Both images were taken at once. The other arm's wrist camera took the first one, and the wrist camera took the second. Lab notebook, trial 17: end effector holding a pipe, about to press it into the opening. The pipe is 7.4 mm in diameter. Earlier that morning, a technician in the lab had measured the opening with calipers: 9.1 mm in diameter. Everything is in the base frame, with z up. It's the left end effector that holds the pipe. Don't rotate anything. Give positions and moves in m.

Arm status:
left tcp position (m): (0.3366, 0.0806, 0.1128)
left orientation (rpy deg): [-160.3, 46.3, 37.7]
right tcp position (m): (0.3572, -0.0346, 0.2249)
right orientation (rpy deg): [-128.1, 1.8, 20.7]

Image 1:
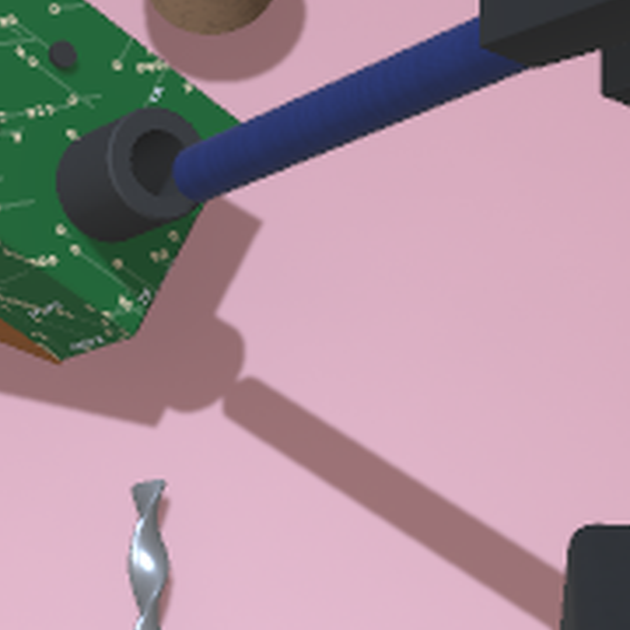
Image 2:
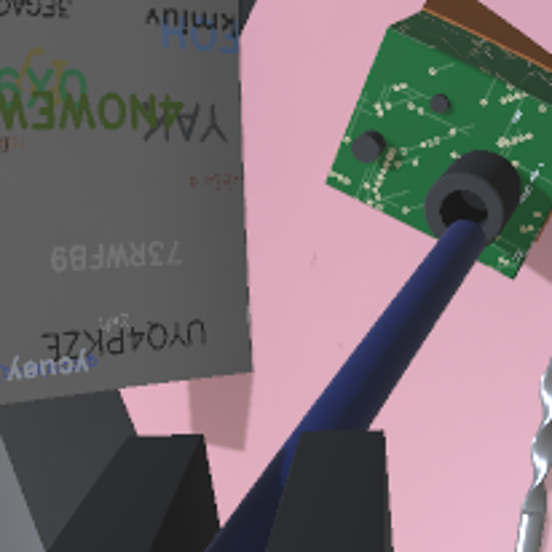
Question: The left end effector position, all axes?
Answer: (0.3366, 0.0806, 0.1128)
